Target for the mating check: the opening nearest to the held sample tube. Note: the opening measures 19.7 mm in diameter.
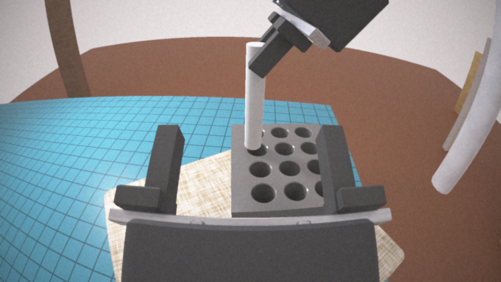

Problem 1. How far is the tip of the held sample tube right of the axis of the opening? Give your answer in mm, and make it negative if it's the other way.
-5
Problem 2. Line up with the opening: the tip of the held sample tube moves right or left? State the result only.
right
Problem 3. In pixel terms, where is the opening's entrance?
(257, 149)
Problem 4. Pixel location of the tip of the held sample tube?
(252, 145)
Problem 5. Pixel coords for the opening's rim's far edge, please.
(257, 142)
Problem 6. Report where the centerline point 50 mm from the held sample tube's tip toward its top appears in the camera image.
(254, 99)
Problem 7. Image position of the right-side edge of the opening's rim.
(267, 149)
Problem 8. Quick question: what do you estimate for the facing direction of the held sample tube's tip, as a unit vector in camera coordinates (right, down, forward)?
[-0.03, 0.78, 0.62]
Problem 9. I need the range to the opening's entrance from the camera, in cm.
21.7 cm
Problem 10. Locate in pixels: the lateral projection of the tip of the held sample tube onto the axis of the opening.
(257, 145)
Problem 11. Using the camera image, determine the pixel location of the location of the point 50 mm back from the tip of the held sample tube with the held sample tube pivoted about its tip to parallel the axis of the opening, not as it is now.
(254, 99)
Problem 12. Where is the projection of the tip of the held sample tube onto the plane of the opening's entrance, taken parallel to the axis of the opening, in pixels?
(252, 148)
